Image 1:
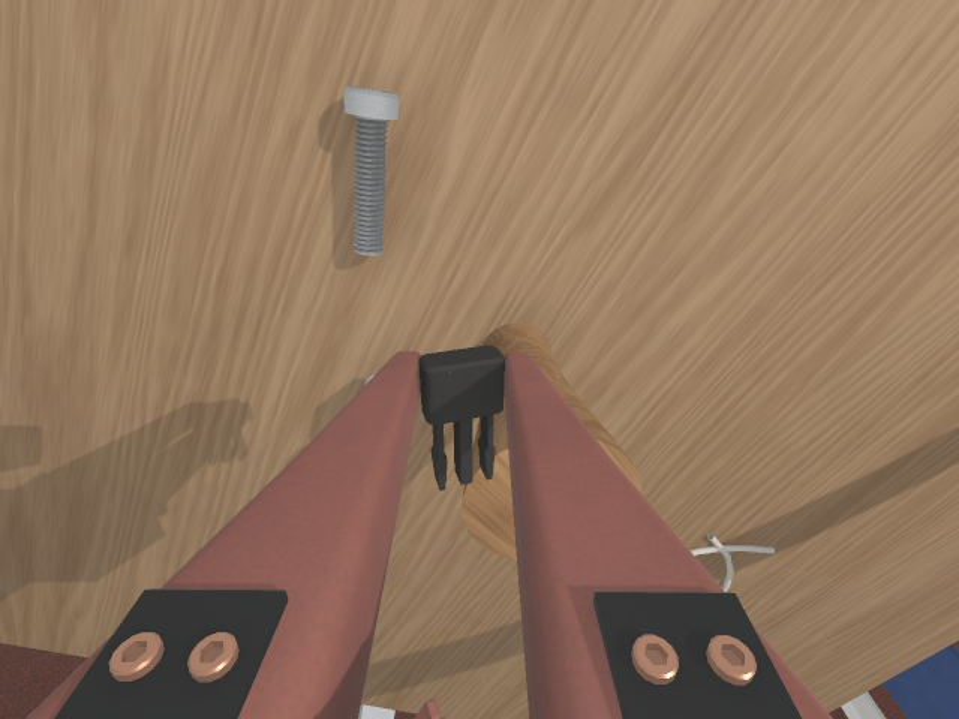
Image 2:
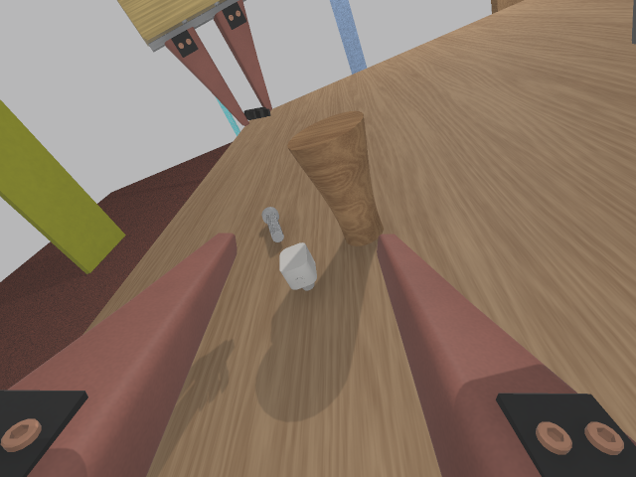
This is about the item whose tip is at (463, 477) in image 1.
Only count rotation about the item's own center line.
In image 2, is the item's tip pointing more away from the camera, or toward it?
Toward
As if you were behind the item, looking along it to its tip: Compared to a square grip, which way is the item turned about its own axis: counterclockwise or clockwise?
Counterclockwise
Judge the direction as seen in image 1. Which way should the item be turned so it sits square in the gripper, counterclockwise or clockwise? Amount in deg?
19 degrees clockwise
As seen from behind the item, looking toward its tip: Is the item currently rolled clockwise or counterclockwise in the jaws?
Counterclockwise
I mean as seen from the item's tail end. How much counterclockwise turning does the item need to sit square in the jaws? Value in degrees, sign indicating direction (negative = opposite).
-19
